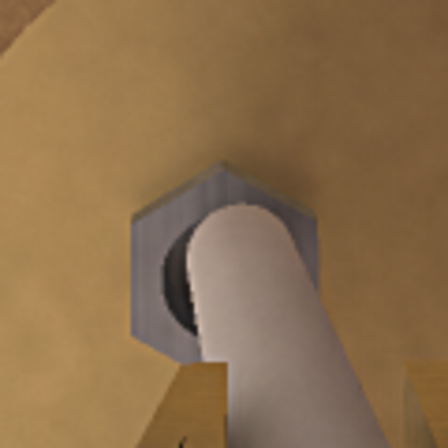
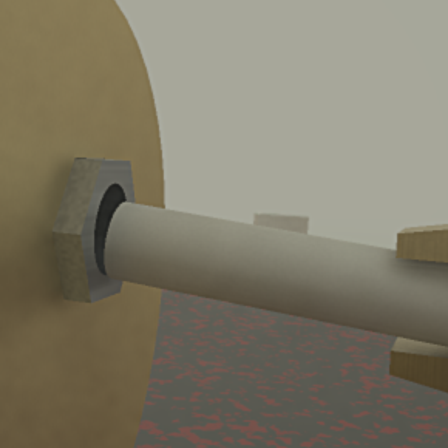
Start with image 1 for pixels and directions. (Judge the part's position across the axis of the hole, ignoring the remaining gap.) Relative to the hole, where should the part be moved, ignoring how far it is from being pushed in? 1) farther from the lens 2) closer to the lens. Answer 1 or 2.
1
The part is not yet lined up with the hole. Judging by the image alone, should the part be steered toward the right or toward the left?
Toward the left
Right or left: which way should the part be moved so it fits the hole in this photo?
left
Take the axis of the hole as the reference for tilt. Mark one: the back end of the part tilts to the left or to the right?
right
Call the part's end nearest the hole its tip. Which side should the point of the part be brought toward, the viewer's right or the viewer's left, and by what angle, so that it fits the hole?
The viewer's right, 4°
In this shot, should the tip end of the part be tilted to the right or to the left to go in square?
It should be tilted to the right.
